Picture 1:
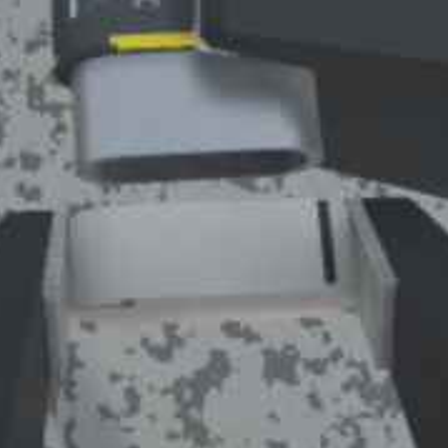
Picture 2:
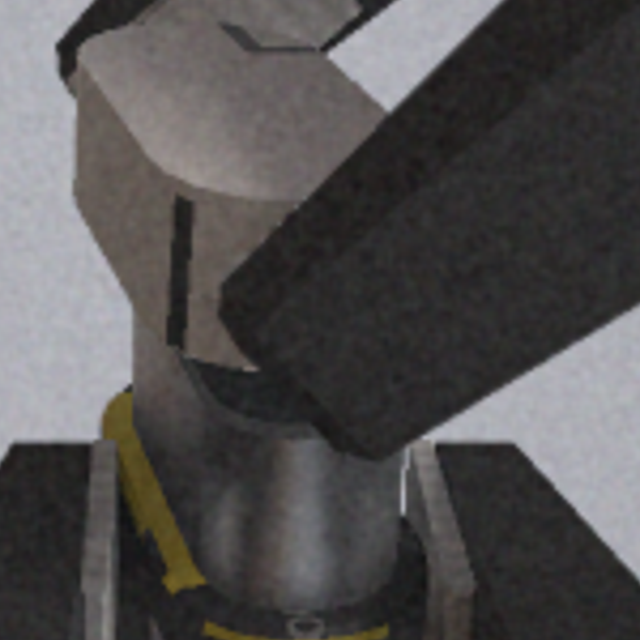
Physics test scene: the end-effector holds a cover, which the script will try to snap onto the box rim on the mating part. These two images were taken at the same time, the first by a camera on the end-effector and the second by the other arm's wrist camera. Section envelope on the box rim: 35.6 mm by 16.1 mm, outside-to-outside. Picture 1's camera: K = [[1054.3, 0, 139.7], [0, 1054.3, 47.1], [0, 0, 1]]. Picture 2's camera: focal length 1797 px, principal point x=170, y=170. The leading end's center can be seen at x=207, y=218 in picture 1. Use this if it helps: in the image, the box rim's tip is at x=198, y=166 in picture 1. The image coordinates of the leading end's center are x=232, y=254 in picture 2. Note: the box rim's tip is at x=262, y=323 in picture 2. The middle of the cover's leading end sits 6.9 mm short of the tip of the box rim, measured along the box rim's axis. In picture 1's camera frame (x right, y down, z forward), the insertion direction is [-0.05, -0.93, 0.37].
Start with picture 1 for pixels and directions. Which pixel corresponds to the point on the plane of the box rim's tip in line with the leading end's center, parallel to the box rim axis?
x=204, y=172
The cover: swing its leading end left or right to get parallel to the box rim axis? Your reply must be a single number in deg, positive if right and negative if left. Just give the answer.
-1
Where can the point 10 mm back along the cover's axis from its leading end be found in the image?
x=212, y=289
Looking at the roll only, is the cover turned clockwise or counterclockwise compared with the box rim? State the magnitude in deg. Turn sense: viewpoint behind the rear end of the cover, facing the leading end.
1° counterclockwise
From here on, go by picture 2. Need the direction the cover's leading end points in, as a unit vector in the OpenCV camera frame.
[-0.05, 0.93, 0.37]
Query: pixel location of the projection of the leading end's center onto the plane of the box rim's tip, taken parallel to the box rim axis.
x=229, y=332
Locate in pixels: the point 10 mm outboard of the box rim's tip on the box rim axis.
x=267, y=210
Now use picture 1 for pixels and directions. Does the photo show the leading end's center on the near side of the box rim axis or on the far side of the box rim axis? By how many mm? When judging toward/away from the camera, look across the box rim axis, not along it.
3.1 mm to the far side
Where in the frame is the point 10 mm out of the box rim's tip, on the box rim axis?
x=204, y=236
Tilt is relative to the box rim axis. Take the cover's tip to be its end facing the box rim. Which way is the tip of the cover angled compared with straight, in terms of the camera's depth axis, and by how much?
Away from the camera, 2°
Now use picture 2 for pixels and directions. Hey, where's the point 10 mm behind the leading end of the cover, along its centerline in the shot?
x=240, y=134
